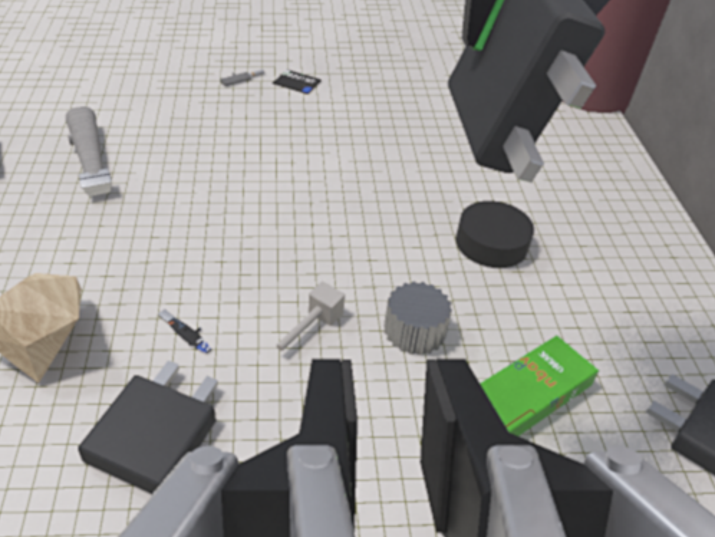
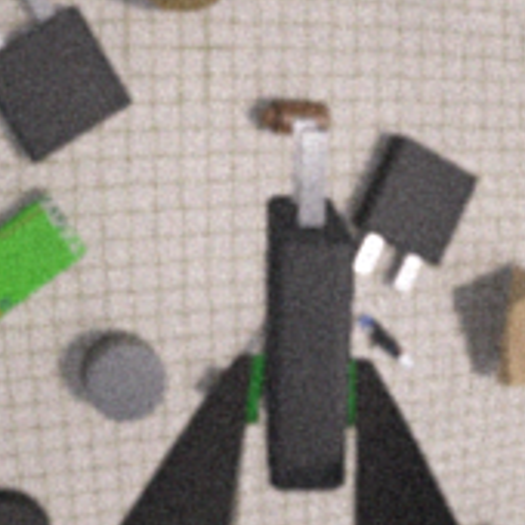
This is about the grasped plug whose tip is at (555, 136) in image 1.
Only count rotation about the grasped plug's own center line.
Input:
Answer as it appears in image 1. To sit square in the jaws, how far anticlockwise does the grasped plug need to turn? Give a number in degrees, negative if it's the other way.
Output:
-6

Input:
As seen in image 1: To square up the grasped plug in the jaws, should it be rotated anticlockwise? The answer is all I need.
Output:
no

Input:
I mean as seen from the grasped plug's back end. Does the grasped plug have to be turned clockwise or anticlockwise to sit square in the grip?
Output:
anticlockwise

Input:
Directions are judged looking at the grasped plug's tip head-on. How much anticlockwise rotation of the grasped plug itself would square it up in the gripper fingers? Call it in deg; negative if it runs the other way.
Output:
-6
